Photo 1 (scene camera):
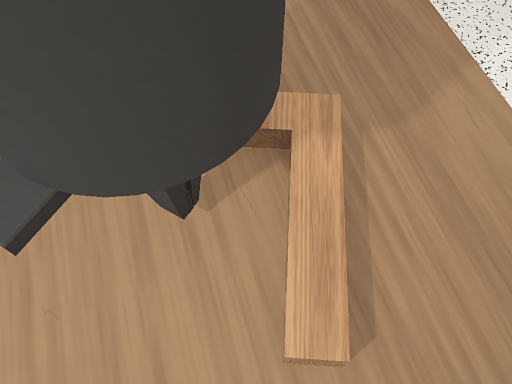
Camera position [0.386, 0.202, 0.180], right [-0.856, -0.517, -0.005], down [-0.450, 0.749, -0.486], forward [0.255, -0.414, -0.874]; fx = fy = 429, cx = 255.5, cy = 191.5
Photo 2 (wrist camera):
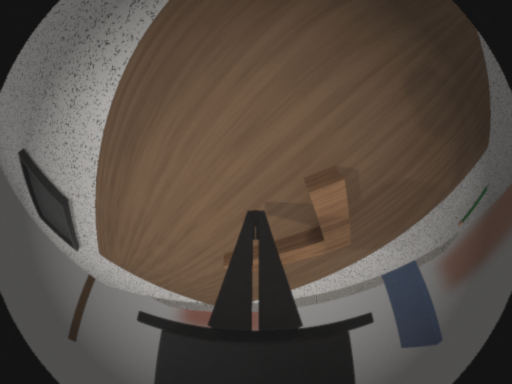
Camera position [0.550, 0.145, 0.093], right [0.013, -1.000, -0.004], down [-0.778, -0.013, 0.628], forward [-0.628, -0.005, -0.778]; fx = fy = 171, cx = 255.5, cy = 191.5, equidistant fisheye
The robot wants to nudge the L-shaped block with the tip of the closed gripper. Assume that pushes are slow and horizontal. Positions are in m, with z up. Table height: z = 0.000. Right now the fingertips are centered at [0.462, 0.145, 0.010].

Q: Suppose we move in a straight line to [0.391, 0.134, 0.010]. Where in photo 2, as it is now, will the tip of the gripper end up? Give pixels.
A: [265, 262]

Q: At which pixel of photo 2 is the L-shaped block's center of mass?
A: [297, 240]

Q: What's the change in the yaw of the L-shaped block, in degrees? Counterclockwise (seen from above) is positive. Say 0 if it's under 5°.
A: 20
